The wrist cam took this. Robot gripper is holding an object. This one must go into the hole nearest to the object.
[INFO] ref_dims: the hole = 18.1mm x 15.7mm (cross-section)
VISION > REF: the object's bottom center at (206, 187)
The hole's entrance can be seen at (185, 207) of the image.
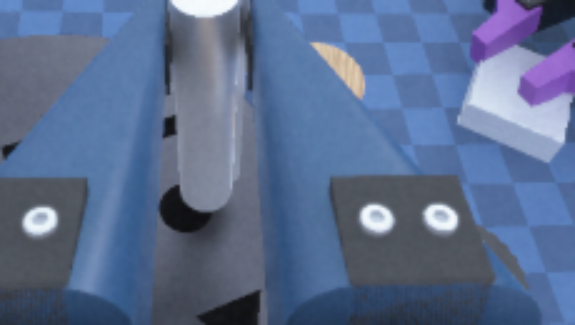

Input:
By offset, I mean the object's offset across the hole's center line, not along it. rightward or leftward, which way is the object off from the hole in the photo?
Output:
rightward
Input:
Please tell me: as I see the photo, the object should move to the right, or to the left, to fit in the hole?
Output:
To the left
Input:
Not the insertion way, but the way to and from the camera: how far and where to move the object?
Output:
1.4 mm closer to the camera
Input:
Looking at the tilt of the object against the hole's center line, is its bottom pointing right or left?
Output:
Right
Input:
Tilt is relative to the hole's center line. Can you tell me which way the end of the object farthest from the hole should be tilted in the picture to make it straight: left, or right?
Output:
Right
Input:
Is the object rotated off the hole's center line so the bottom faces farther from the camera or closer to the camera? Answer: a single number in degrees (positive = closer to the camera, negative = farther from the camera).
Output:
-2
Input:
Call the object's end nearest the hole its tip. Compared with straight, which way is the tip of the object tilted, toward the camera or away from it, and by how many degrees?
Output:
Away from the camera, 2°
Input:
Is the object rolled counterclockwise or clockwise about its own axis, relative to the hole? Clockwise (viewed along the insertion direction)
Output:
Counterclockwise
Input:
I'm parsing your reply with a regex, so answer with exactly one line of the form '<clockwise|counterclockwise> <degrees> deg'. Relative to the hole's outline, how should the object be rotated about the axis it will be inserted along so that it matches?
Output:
clockwise 4 deg
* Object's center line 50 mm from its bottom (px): (205, 84)
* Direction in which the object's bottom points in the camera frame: [-0.02, 0.66, 0.75]
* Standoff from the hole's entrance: 10.3 mm
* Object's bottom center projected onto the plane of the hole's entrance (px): (203, 205)
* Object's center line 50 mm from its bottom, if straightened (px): (220, 79)
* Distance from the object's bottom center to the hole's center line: 5.3 mm
